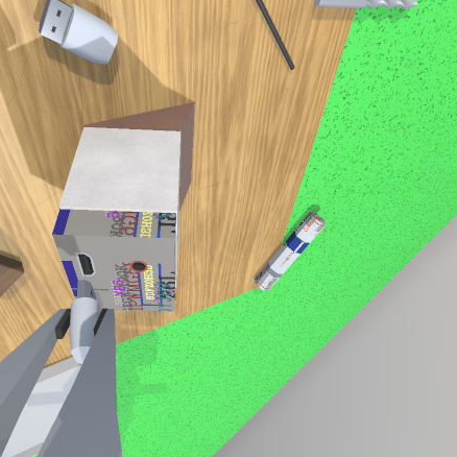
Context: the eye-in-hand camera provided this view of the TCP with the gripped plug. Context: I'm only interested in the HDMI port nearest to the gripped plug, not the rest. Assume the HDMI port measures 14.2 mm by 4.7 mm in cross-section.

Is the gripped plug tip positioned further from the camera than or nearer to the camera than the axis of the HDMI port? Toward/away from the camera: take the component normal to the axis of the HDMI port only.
nearer

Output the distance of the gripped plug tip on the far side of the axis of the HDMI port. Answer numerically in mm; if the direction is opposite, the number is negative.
-4.5

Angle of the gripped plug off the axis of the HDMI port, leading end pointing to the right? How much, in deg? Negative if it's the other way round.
-8

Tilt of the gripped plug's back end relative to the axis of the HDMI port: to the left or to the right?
right

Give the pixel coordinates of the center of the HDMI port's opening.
(86, 264)

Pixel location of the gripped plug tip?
(87, 289)

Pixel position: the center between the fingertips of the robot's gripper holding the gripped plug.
(88, 312)

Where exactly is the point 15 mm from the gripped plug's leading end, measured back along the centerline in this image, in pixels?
(86, 321)

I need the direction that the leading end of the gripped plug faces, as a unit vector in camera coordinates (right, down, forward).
[-0.14, -0.80, 0.59]

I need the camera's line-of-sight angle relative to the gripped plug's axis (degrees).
54

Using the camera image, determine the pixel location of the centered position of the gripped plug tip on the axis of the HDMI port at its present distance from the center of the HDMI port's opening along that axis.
(79, 294)

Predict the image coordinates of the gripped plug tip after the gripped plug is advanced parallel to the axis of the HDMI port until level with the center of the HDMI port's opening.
(94, 260)
